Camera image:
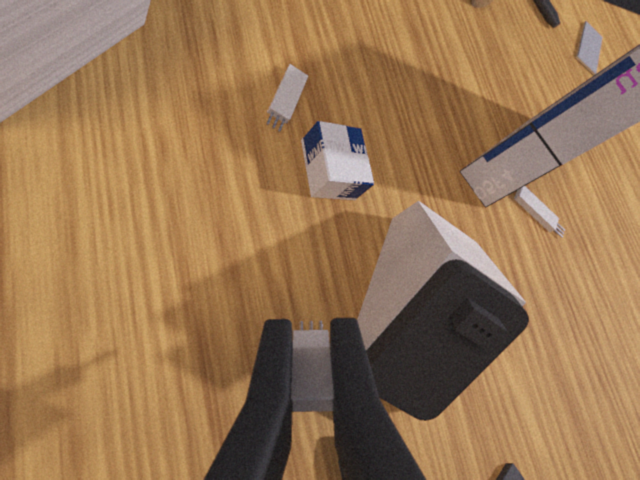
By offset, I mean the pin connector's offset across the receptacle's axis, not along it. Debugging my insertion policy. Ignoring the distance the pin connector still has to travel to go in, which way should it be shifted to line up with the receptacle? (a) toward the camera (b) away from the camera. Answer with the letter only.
b

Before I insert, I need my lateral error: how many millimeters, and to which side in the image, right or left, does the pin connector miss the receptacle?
43 mm, left

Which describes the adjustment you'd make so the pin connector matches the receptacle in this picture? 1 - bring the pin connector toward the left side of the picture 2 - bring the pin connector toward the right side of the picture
2

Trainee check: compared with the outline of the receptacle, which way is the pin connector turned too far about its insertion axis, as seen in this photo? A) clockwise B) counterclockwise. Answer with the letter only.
B

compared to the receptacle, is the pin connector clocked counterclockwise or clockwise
counterclockwise

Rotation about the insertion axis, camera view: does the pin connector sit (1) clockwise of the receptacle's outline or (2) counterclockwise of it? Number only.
2
